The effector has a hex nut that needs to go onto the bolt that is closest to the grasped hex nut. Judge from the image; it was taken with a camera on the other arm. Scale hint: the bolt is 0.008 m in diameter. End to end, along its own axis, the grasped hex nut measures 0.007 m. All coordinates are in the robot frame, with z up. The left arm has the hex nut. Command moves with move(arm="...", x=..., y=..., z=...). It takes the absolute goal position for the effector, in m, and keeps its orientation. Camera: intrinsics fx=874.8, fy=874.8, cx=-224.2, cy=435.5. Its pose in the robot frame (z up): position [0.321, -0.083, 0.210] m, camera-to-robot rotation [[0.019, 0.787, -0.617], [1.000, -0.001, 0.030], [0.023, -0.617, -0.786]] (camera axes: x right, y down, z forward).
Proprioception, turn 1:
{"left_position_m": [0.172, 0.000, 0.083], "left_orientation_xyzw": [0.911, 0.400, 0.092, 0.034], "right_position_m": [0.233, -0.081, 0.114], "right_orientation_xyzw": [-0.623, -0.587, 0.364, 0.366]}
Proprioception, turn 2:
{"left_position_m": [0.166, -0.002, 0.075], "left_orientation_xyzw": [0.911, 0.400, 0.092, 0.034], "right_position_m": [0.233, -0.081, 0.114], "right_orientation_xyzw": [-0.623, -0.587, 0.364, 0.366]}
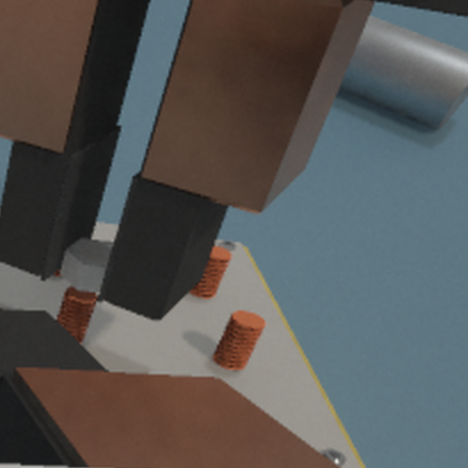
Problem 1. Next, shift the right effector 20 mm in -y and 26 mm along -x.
move(arm="right", x=0.207, y=-0.101, z=0.114)

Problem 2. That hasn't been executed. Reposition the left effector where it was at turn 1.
move(arm="left", x=0.172, y=0.000, z=0.083)

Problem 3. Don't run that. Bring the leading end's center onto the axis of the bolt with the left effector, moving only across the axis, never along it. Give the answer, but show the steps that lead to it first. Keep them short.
Now at [0.166, -0.002, 0.075]
Move by [-0.002, 0.000, -0.001]
x: 0.166 - 0.002 = 0.164
y: -0.002 + 0.000 = -0.002
z: 0.075 - 0.001 = 0.074
Answer: move(arm="left", x=0.164, y=-0.002, z=0.074)
